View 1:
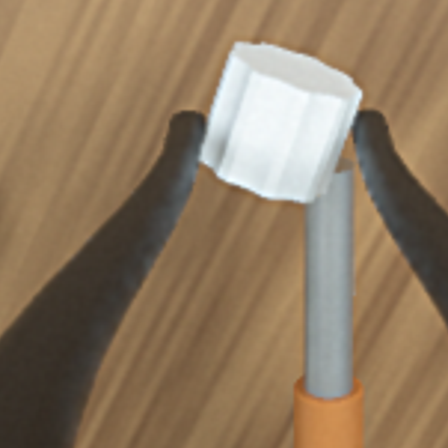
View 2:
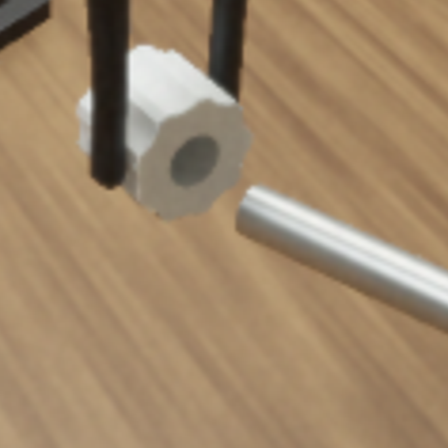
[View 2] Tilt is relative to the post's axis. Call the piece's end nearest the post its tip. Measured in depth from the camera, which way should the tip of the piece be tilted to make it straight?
Away from the camera

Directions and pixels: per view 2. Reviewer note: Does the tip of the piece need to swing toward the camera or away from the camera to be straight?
The tip needs to swing 14.8° away from the camera.

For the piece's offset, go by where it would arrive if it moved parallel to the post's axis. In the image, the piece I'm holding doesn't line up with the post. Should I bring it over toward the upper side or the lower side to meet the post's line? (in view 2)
lower

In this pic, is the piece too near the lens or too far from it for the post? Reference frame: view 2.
Too near

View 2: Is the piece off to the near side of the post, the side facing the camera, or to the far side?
near

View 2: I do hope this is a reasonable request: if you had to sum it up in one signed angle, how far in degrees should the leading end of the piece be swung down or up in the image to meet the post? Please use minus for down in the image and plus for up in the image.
+11.8°
